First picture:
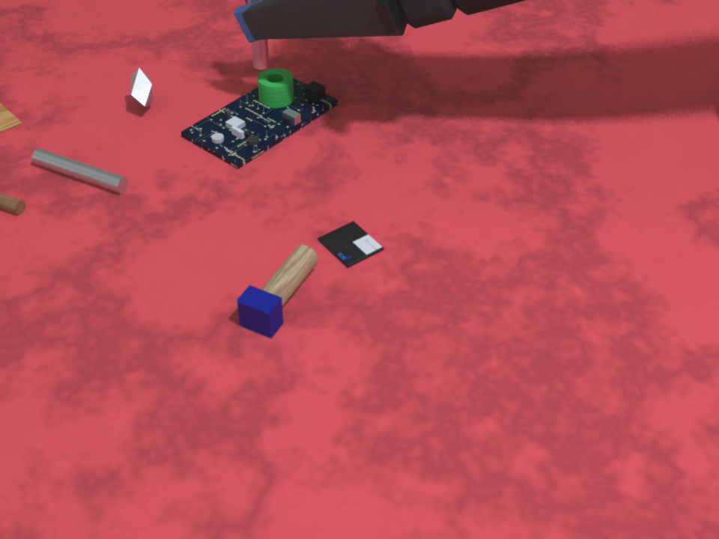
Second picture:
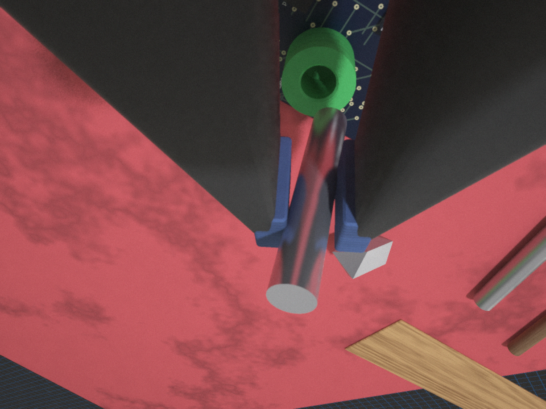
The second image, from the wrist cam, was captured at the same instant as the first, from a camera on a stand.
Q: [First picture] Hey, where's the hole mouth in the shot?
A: (275, 77)

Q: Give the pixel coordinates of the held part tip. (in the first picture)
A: (261, 66)

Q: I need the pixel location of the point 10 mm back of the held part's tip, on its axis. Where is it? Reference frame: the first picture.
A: (260, 50)

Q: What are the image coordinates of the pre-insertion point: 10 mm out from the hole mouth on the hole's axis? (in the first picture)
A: (274, 63)

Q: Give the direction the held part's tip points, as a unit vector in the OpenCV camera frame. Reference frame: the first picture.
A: [0.02, 0.79, 0.61]

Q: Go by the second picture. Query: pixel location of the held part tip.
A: (329, 122)

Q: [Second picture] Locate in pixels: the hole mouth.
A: (318, 83)

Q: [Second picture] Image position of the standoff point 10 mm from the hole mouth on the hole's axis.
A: (317, 99)

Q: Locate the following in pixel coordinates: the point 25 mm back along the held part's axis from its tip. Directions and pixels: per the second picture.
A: (317, 177)

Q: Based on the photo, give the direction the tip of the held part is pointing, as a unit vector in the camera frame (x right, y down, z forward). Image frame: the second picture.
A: [0.21, -0.70, 0.69]

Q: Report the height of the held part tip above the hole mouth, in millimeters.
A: 10

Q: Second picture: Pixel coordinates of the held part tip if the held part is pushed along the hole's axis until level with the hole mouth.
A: (330, 106)

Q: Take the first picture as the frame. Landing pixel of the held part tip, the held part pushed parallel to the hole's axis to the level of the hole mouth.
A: (262, 79)

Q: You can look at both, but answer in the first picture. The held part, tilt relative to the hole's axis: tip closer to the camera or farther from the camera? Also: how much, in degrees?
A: 7° closer

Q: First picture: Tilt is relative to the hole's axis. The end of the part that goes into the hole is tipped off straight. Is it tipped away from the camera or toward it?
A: toward

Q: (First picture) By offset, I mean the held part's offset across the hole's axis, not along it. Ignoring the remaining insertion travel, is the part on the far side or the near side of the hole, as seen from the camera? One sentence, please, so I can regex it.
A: It is on the near side.

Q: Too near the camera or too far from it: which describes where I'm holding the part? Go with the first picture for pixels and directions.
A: Too near the camera.

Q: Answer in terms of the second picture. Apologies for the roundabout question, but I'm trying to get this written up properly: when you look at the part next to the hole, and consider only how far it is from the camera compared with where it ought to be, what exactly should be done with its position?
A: Move it closer to the camera
